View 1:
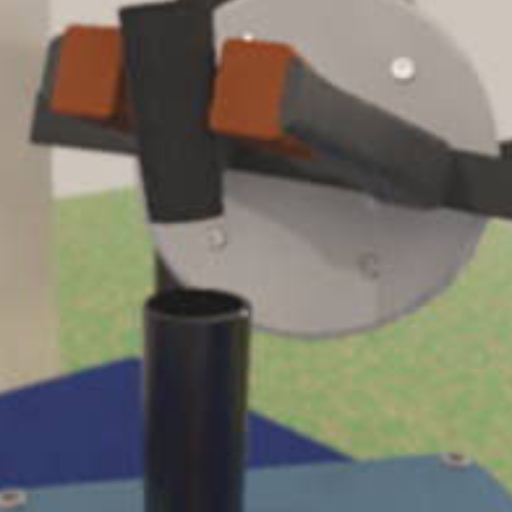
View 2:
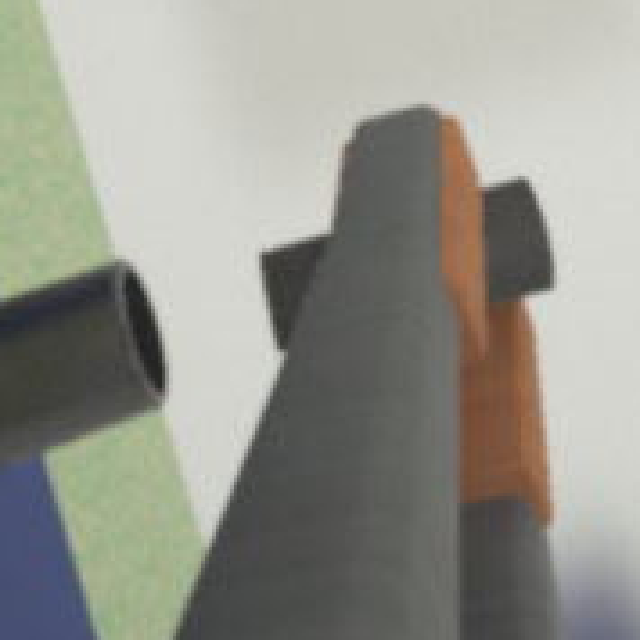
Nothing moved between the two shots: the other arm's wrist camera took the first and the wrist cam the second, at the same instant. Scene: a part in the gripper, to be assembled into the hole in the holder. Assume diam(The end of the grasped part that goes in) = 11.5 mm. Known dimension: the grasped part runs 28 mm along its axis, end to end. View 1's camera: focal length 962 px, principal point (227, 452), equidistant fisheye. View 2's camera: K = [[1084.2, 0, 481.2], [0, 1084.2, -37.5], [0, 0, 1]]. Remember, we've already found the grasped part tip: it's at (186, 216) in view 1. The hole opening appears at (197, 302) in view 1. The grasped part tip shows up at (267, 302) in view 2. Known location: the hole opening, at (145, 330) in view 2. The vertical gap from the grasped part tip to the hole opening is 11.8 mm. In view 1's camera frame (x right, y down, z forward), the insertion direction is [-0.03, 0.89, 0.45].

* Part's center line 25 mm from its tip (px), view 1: (167, 29)
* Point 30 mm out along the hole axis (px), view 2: (434, 225)
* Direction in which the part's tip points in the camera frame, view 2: [-0.96, 0.19, -0.21]
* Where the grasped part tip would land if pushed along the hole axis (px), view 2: (151, 345)
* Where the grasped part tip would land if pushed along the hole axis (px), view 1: (184, 300)
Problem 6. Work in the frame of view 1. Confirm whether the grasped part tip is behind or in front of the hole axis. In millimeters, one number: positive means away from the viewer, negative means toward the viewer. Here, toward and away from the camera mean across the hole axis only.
+1
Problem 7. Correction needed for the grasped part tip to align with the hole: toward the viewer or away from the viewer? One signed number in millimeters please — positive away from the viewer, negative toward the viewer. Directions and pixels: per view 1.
-1
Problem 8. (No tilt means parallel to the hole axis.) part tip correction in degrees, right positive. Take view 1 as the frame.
-7
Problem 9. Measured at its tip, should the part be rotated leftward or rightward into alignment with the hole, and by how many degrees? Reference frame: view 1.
Leftward, 7°
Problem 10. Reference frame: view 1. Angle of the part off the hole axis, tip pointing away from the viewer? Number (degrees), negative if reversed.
-2
